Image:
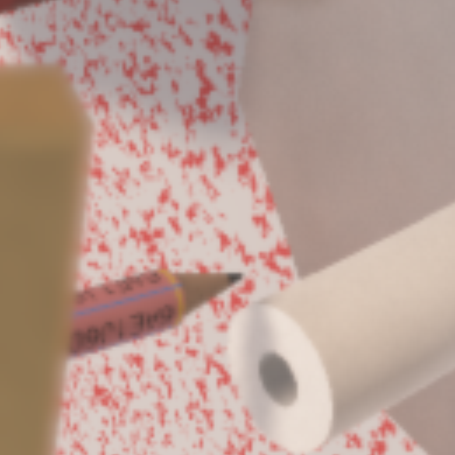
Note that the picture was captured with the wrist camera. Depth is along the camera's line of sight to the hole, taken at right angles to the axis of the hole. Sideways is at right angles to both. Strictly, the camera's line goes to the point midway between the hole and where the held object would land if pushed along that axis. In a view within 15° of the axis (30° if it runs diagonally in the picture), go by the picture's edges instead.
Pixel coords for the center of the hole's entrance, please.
[278, 379]
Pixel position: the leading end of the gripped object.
[242, 275]
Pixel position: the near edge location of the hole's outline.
[293, 373]
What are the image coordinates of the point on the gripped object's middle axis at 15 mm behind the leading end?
[151, 302]
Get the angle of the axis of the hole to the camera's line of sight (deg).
57
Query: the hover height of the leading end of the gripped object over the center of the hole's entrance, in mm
3.0
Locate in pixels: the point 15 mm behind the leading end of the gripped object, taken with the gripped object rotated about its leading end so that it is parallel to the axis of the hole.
[150, 315]
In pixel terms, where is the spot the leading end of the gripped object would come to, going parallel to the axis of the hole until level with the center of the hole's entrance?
[259, 267]
